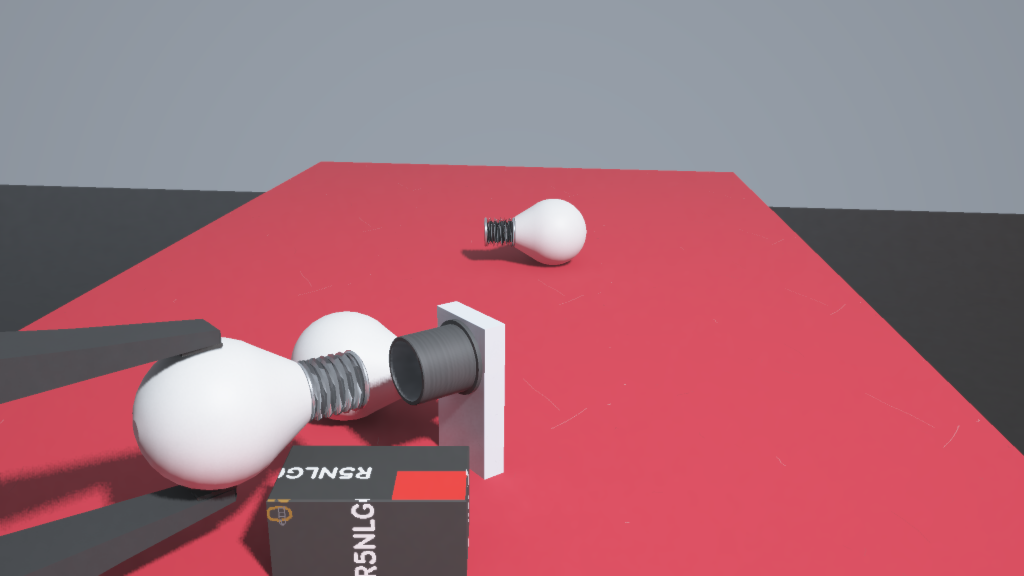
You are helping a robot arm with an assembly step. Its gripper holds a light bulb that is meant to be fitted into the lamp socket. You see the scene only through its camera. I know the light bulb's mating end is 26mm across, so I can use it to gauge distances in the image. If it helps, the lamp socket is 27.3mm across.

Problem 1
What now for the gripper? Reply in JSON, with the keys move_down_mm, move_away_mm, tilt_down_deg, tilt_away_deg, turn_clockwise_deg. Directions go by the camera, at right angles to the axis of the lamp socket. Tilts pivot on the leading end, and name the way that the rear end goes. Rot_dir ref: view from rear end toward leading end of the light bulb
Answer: {"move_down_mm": 2.2, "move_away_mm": 3.6, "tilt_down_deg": 2, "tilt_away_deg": 0, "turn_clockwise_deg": 0}
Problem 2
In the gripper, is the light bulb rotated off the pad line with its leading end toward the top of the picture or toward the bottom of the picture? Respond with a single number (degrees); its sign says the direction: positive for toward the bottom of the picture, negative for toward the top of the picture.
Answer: 2
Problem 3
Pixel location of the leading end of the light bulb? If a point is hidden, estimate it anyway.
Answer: [356, 379]
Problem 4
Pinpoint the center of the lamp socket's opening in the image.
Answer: [405, 371]
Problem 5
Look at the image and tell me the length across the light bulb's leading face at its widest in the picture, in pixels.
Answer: 56 px
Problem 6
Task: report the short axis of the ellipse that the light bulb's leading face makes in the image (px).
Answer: 23 px
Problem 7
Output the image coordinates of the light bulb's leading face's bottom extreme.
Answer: [362, 406]
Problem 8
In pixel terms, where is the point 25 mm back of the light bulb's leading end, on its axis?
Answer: [300, 392]
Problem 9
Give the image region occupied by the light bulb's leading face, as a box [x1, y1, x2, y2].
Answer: [343, 351, 369, 406]
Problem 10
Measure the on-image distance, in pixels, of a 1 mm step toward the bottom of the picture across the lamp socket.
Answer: 2.3
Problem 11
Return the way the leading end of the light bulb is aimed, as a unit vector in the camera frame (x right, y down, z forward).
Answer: [0.80, -0.15, 0.59]
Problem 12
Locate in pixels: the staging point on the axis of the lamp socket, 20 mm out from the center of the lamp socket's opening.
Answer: [365, 382]
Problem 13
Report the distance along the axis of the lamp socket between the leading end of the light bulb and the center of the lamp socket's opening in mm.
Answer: 25.1 mm
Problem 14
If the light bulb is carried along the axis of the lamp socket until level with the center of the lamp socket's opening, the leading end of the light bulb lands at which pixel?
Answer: [408, 365]
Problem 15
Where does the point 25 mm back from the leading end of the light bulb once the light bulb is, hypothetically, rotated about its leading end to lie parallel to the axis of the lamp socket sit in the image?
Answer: [300, 394]
